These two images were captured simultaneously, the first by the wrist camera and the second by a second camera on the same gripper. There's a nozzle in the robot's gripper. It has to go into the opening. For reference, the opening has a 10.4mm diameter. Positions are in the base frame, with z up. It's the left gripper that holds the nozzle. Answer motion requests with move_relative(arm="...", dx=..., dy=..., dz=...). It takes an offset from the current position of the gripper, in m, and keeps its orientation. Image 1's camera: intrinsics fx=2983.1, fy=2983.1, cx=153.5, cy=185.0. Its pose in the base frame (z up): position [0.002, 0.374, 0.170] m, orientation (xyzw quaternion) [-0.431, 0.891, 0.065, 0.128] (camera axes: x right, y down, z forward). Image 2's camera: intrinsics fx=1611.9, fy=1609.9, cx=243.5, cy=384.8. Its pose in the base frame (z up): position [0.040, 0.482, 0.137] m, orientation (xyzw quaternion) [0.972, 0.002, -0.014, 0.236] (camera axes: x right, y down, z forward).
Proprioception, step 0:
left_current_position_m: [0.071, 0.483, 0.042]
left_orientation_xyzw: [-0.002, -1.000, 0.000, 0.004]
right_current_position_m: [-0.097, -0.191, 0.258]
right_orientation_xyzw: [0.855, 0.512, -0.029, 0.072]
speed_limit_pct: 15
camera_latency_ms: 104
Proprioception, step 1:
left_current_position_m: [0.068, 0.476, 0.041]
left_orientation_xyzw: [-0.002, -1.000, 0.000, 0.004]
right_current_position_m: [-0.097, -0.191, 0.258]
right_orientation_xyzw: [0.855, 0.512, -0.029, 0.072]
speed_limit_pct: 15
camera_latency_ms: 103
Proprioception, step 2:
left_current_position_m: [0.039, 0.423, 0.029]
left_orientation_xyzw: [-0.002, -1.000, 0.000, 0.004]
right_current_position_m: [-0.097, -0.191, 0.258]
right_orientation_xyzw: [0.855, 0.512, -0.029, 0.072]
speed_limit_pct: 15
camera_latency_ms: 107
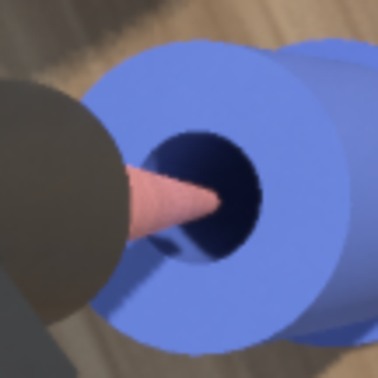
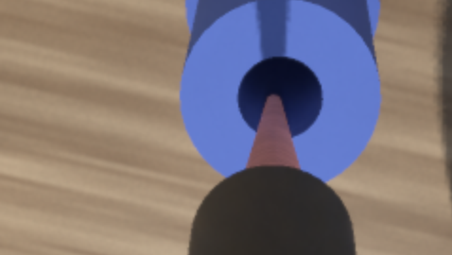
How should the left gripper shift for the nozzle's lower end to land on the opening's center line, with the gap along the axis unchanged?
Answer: move_relative(arm="left", dx=0.001, dy=0.000, dz=0.000)
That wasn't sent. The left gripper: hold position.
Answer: move_relative(arm="left", dx=0.000, dy=0.000, dz=0.000)
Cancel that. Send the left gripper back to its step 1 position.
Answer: move_relative(arm="left", dx=0.029, dy=0.053, dz=0.012)
